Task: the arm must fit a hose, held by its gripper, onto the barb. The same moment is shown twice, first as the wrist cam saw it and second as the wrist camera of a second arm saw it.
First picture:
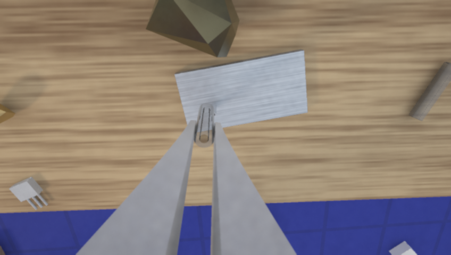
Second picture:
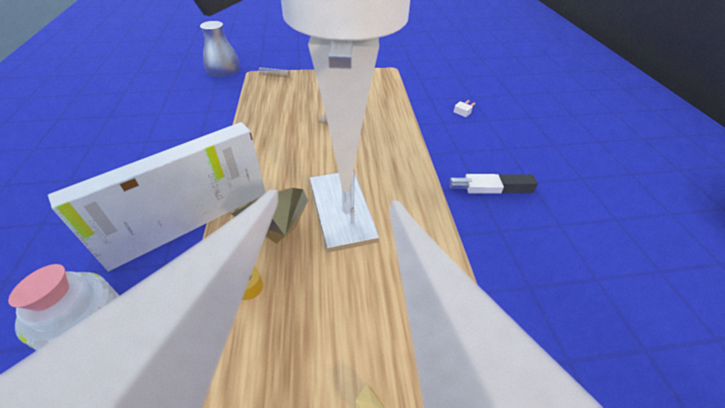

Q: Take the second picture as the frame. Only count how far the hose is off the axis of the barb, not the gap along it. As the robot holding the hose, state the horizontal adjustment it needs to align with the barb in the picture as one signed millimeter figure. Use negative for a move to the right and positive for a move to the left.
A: -3.5 mm
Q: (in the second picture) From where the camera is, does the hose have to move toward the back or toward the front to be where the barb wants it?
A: back
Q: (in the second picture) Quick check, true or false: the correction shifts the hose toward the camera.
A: False
